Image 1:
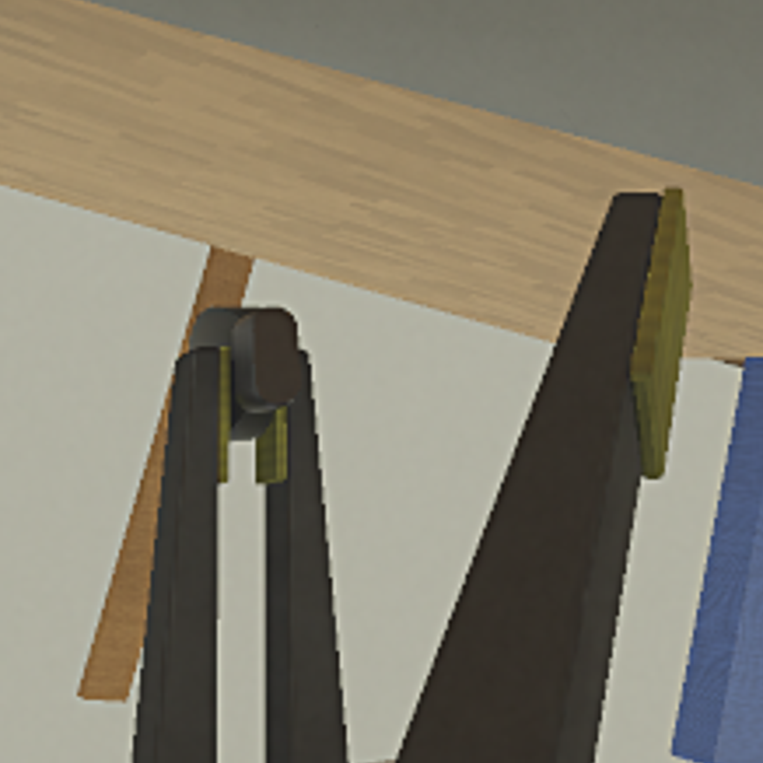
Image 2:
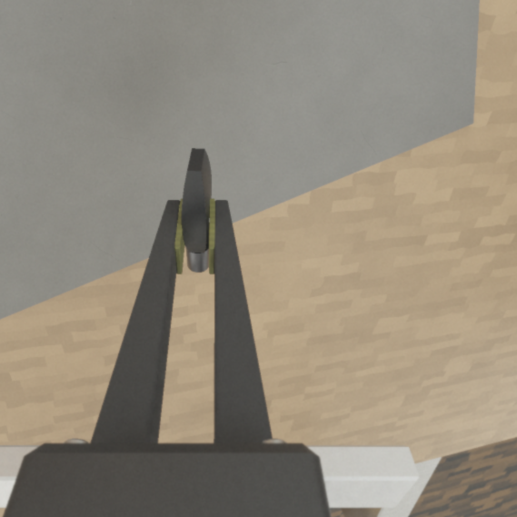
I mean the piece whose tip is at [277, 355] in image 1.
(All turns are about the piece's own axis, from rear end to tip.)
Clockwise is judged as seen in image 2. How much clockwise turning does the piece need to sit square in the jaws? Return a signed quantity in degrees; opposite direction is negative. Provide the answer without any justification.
-3
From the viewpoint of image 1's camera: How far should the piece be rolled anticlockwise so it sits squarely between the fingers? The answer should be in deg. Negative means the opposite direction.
-3
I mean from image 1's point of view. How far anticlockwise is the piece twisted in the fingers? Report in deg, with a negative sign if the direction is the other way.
3
